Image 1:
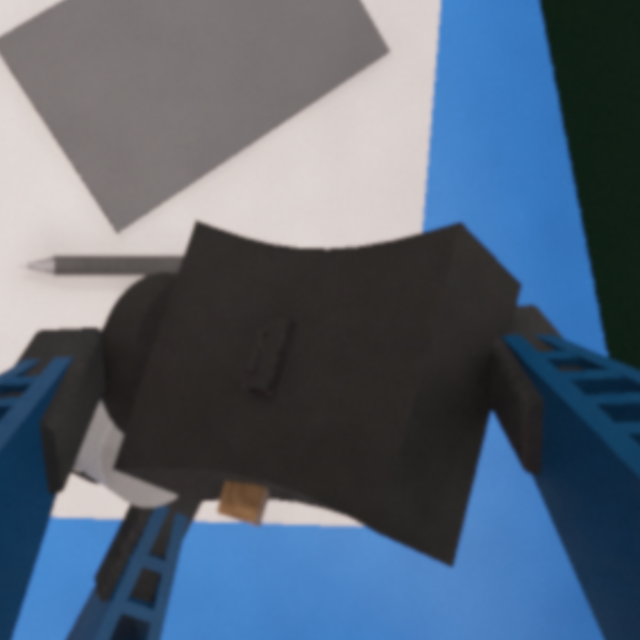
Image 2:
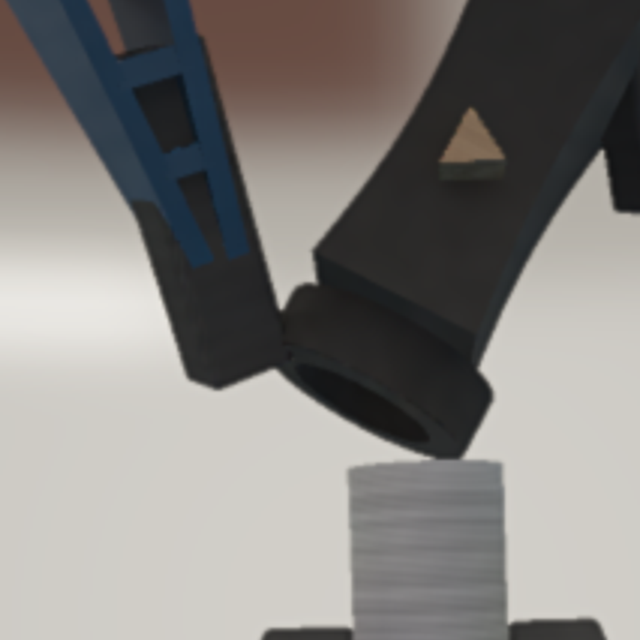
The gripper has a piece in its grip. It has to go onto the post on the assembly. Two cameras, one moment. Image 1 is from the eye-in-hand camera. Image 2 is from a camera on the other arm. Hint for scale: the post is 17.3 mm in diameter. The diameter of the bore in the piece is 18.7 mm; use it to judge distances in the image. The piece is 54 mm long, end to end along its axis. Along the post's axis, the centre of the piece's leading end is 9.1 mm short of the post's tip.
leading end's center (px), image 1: (159, 358)
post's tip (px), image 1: (150, 456)
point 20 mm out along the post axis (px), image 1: (183, 472)
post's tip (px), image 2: (425, 466)
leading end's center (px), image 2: (362, 404)
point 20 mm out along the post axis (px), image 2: (419, 285)
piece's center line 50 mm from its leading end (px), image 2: (548, 59)
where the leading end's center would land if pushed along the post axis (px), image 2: (364, 478)
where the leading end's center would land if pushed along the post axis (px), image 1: (145, 356)
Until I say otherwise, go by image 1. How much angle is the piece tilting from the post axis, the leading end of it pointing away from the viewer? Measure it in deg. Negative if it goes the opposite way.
-30
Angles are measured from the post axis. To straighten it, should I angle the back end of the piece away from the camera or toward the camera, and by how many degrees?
Toward the camera, 30 degrees
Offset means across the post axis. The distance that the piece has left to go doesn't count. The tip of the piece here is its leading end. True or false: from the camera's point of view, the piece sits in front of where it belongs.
True
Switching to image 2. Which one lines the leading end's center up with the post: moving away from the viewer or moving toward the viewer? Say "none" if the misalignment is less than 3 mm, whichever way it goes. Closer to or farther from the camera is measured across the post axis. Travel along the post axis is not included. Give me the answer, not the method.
toward
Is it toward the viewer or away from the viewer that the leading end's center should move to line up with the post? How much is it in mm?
toward, 15.8 mm
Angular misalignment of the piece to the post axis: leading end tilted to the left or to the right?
left
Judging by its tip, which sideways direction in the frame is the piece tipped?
Left
